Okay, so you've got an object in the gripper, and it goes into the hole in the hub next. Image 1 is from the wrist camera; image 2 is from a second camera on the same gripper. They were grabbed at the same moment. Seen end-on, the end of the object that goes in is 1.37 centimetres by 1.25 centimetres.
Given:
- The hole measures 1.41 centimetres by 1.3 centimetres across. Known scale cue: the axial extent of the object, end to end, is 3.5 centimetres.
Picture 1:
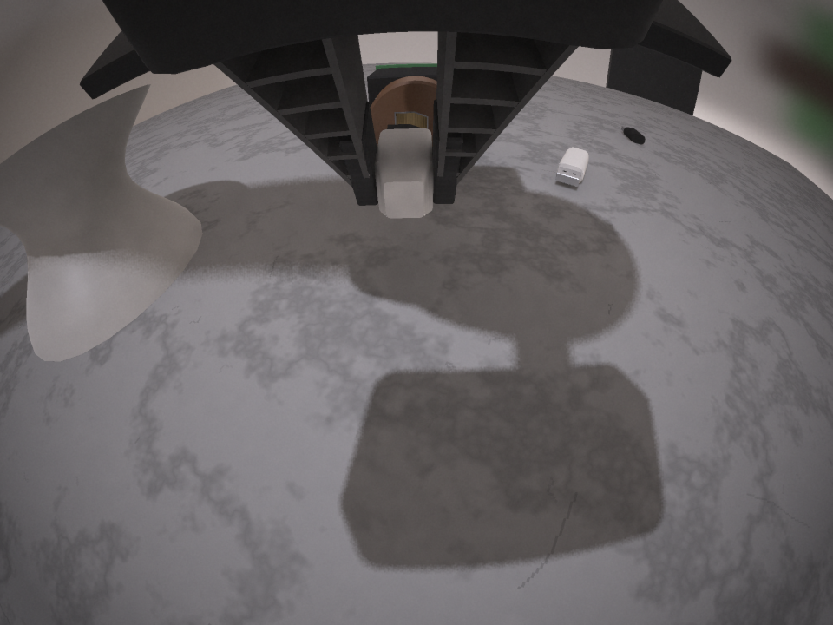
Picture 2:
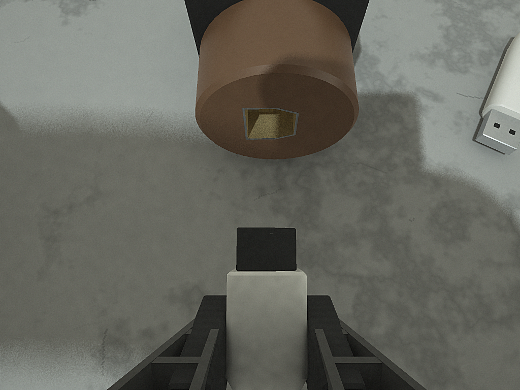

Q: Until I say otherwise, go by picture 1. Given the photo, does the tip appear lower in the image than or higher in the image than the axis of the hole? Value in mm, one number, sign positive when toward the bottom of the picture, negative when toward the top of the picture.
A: -2.9
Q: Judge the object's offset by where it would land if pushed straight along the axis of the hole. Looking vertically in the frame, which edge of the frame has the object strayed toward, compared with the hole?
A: The top edge
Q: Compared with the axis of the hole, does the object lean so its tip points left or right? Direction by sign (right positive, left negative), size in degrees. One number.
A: 0.2
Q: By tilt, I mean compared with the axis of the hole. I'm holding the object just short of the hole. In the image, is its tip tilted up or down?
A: Up
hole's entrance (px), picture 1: [411, 128]
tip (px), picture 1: [407, 141]
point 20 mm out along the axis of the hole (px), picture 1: [411, 141]
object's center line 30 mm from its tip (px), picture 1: [404, 190]
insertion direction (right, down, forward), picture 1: [0.00, -0.70, 0.71]
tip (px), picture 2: [266, 229]
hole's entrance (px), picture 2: [270, 124]
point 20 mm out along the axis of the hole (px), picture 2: [271, 194]
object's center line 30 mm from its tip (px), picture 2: [266, 369]
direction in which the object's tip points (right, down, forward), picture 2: [0.00, -0.99, 0.15]
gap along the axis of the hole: 29.6 mm
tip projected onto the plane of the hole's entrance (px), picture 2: [265, 118]
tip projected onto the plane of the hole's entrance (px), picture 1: [408, 122]
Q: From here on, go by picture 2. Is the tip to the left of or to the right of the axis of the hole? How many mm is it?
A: left, 1.2 mm
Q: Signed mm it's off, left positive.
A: 1.2 mm
